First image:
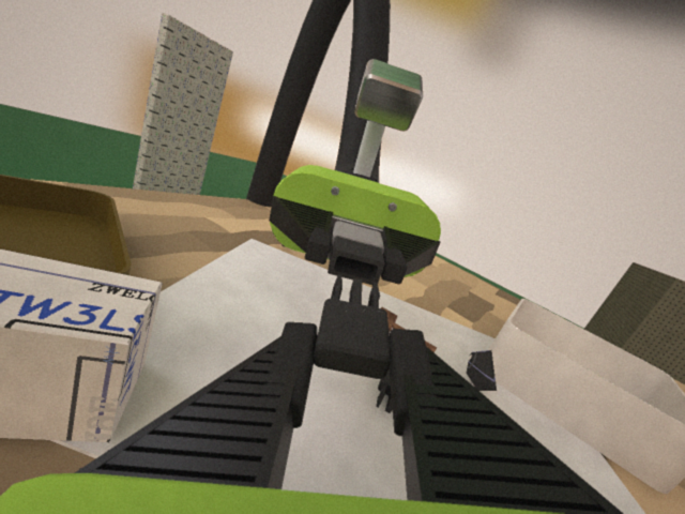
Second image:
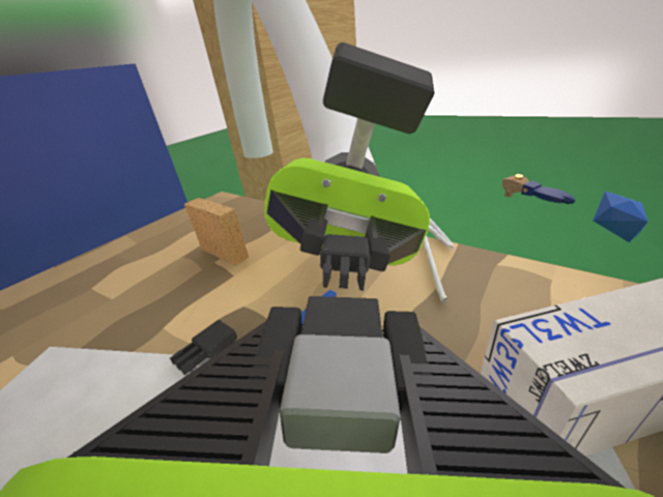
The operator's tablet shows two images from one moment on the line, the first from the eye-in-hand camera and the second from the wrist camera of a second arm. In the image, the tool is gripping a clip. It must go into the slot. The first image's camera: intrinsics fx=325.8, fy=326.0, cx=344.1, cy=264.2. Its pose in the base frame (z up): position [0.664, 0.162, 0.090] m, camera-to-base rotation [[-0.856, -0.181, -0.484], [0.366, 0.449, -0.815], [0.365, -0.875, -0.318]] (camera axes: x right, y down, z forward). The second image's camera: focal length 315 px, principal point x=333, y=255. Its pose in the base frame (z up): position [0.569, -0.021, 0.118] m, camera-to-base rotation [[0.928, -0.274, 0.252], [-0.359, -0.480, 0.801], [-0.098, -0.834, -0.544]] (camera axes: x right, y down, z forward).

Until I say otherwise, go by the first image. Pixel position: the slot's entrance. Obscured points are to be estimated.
x=355, y=268
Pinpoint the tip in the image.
x=355, y=285
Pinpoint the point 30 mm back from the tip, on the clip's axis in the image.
x=352, y=340
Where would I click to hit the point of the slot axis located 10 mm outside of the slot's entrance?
x=356, y=278
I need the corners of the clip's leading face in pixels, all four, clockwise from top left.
x=337, y=274, x=377, y=282, x=373, y=296, x=334, y=287
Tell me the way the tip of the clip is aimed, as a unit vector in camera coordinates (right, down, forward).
[0.06, -0.49, 0.87]
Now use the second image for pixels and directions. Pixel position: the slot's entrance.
x=342, y=311
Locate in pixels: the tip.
x=343, y=281
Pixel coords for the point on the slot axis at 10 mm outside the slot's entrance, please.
x=343, y=292
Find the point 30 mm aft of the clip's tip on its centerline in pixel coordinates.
x=345, y=251
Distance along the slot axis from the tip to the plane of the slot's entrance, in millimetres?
17 mm
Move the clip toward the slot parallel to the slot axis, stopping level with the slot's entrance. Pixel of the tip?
x=343, y=311
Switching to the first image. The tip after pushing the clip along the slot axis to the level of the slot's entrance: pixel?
x=355, y=268
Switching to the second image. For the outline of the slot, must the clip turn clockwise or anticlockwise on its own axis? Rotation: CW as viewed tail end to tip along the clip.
Clockwise
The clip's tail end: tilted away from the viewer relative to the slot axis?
Yes
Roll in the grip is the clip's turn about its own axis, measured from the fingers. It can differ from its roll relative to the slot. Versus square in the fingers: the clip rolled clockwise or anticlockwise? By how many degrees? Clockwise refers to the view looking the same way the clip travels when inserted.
Clockwise, 10°
